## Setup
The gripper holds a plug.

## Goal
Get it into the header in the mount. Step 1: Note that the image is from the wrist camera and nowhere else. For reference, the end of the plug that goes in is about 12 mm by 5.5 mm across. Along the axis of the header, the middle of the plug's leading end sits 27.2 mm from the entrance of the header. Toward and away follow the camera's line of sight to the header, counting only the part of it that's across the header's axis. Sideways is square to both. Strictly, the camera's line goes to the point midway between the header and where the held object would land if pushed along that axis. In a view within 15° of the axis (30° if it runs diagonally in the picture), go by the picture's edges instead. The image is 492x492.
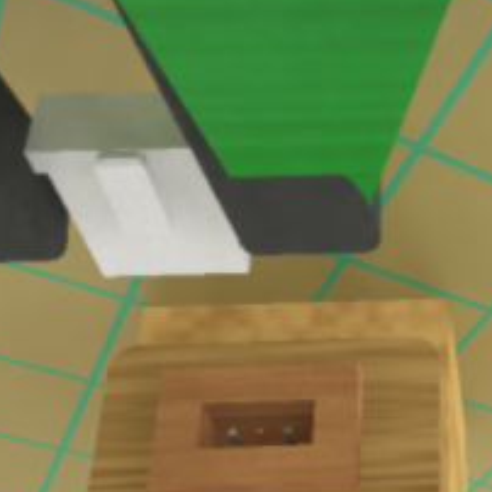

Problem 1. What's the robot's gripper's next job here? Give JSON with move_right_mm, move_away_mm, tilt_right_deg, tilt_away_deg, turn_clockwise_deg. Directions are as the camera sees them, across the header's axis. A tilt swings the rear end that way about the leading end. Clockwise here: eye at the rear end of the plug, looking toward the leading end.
{"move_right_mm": 0.0, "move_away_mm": 0.0, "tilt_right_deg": 0, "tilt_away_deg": 0, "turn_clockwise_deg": 0}
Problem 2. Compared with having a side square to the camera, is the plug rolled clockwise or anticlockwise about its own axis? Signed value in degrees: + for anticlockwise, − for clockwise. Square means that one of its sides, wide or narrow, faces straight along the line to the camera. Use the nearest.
-24
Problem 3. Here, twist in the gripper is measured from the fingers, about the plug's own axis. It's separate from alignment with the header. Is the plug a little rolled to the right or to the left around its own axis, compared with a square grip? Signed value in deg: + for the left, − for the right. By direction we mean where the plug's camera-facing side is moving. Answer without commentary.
0
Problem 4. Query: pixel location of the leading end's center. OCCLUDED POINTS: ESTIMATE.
(181, 251)
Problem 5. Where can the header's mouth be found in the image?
(256, 423)
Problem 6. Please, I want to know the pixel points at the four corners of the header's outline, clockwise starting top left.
(201, 402), (315, 399), (312, 444), (195, 448)
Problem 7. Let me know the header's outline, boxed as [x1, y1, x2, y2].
[195, 399, 315, 448]
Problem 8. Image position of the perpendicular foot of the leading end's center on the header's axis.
(181, 251)
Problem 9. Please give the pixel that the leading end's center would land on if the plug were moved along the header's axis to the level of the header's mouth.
(256, 423)
